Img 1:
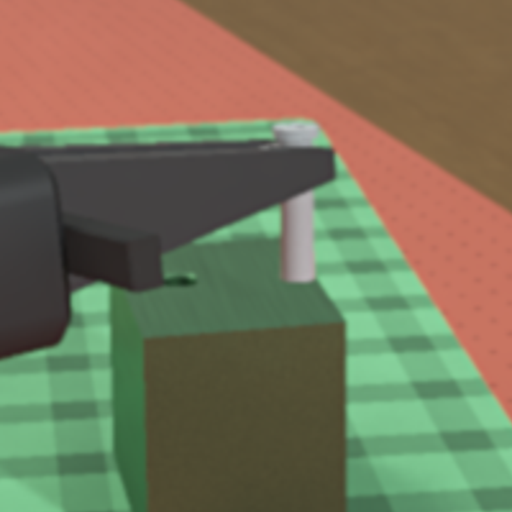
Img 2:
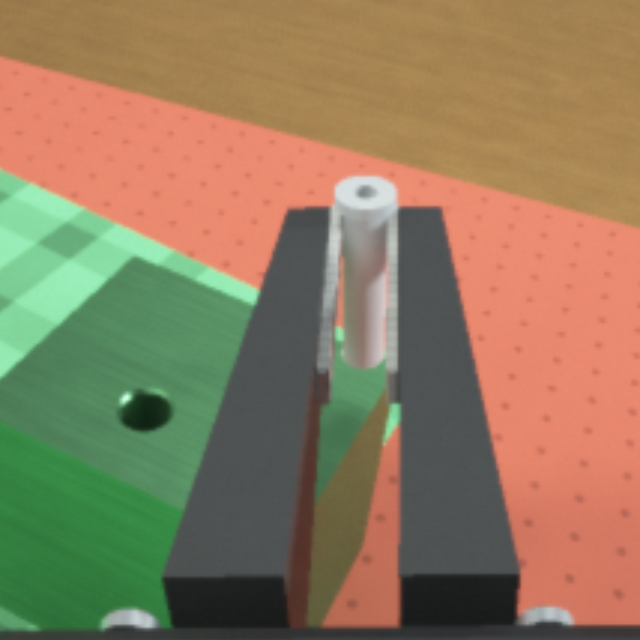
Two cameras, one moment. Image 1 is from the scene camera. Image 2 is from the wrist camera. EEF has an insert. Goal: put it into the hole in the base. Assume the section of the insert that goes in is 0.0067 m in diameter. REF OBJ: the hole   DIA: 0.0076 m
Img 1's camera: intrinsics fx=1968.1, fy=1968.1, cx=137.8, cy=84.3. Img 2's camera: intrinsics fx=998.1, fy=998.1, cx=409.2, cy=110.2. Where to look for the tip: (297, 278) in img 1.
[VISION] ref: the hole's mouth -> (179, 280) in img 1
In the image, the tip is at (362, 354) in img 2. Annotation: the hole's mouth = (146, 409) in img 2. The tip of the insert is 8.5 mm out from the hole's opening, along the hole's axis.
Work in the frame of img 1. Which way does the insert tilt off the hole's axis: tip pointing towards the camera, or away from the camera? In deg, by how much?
7° towards
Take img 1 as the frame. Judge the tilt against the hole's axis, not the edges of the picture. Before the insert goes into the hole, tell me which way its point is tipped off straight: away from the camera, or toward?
Toward
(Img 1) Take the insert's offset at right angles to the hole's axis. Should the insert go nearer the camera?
No
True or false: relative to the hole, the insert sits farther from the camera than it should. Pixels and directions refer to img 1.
False
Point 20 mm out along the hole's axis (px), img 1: (177, 189)
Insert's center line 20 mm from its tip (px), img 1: (296, 178)
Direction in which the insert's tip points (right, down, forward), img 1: [0.02, 0.99, 0.12]
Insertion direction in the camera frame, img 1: [0.02, 0.97, 0.25]
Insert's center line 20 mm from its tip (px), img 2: (364, 250)
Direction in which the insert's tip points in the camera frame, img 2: [-0.04, 0.88, 0.46]
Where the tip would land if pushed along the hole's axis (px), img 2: (356, 392)
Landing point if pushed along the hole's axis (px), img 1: (297, 318)
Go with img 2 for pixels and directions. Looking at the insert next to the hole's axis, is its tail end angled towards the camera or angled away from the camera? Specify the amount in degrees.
4° away
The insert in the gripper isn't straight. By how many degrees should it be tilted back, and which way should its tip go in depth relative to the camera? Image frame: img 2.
4°, tip away from the camera
